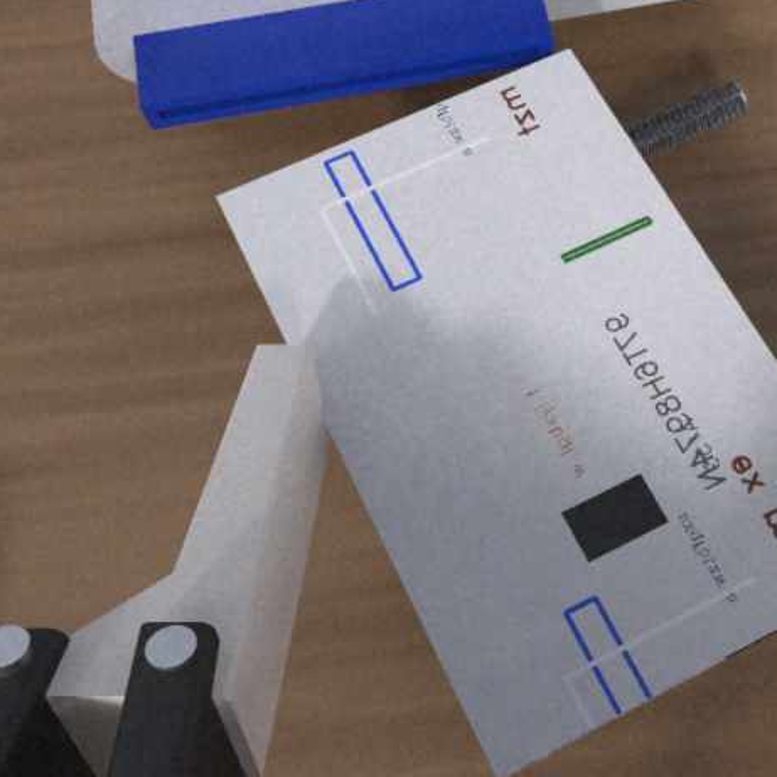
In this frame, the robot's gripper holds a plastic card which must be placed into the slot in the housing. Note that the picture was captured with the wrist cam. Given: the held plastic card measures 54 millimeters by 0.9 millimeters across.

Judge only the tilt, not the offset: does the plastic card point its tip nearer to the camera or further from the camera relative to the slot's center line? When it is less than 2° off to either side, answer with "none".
none
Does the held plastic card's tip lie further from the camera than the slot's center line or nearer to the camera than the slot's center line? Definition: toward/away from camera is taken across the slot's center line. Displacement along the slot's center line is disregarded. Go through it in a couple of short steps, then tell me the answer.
Tip at (397, 121), slot at (352, 82)
Gap along the axis ≈ 8.6 mm
Pushed straight in, it lands at (388, 72)
Its miss has a component of 4.5 px nearer to the camera
Scale that way ≈ 4.84 px/mm
Offset = 4.5 / 4.84 = 0.9 mm
Answer: nearer
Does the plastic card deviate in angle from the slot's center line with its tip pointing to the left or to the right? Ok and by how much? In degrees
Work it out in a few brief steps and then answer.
Tip at (397, 121)
50 mm back along its center line: (563, 411)
If it were straight, that would be at (460, 447)
The difference has a component of 107.8 px to the right
At about 8.03 px/mm, that's 107.8 / 8.03 = 13.4 mm
Its rear end leans asin(13.4 / 50) = 16° that way, so its tip points to the left
Answer: left, 16°
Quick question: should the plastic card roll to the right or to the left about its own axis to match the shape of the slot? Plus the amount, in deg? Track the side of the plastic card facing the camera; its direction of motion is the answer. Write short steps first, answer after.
Across its tip, its midline runs from (225, 193) to (560, 53)
Matched to the slot, that would run from (225, 193) to (560, 53)
So it's rolled about 0°
Answer: 0°
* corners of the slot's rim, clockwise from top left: (161, 110), (536, 46), (536, 55), (165, 118)
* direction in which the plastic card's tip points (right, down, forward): [-0.46, -0.82, 0.33]
